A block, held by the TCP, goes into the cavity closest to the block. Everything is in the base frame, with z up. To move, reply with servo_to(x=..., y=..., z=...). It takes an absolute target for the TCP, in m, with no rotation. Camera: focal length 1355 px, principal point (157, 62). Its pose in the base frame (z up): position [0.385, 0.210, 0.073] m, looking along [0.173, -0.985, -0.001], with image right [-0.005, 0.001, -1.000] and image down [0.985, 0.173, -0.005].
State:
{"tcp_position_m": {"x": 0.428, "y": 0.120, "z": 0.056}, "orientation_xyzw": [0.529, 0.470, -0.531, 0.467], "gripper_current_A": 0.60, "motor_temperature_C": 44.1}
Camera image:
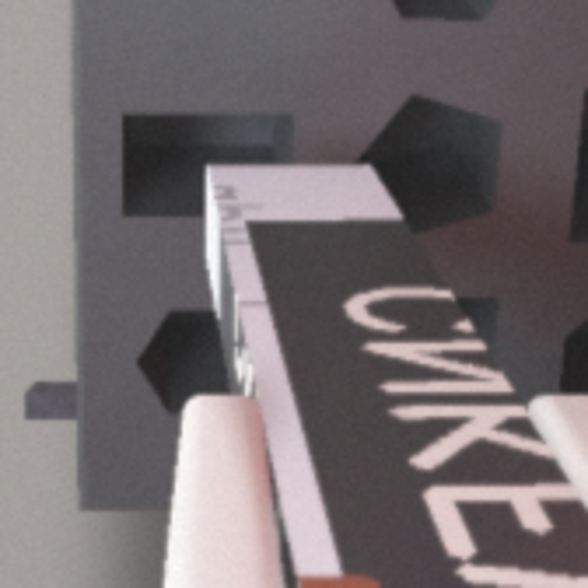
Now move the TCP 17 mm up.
servo_to(x=0.428, y=0.120, z=0.073)
